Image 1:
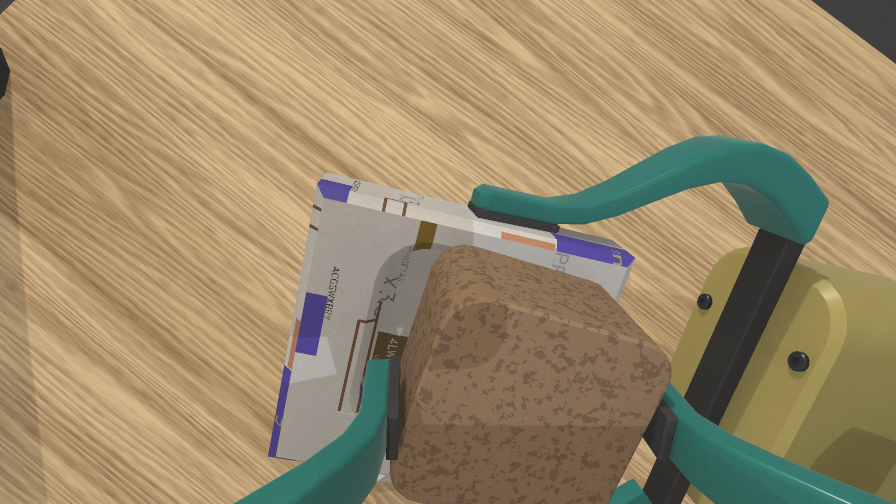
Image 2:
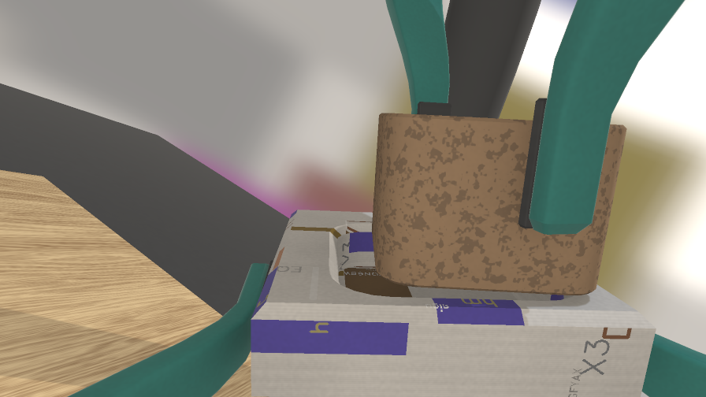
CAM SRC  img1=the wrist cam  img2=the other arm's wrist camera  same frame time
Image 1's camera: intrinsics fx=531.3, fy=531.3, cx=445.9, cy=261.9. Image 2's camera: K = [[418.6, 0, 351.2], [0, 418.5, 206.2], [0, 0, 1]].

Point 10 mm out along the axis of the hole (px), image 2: (439, 210)
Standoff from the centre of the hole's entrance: 1.8 mm
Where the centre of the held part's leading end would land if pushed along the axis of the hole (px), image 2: (464, 261)
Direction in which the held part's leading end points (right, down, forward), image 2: [-0.05, 0.97, 0.22]
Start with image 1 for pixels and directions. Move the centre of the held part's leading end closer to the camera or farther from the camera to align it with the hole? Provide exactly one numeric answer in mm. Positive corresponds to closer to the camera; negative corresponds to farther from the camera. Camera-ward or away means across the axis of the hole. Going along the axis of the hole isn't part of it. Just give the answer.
-1.9
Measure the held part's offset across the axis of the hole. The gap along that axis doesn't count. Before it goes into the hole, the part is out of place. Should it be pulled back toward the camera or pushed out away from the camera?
Pushed out
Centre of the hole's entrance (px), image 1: (470, 358)
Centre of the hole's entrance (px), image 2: (434, 252)
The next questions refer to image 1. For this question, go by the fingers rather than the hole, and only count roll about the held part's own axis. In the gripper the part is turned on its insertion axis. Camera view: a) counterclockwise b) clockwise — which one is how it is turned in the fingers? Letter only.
b
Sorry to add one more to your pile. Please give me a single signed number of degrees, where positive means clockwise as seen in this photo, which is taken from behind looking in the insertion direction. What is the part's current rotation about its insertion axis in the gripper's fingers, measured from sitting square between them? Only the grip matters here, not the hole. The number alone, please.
15
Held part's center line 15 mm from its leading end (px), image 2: (473, 186)
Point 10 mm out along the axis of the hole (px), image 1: (475, 382)
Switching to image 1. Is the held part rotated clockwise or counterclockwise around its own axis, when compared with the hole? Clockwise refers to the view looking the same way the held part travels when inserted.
Clockwise
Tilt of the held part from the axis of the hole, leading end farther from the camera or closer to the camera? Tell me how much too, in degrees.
0°
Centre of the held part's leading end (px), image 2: (465, 253)
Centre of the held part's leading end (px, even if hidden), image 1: (500, 346)
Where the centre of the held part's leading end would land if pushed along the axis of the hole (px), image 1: (499, 342)
